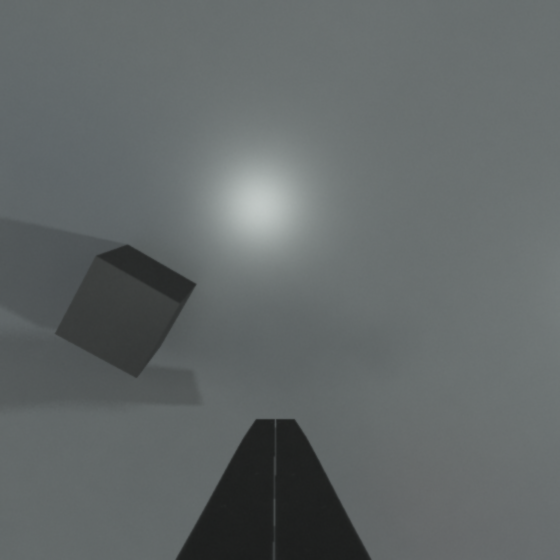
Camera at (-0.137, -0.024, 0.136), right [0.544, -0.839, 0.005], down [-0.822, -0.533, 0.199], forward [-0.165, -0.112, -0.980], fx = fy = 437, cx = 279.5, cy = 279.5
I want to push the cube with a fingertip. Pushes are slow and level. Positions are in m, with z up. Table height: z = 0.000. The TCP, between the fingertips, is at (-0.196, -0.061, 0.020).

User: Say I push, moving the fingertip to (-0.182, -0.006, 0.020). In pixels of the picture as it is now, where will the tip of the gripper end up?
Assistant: (135, 295)

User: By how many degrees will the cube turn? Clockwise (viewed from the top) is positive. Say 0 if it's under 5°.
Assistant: -28

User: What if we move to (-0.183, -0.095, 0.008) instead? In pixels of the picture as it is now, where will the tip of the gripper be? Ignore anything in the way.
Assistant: (385, 433)
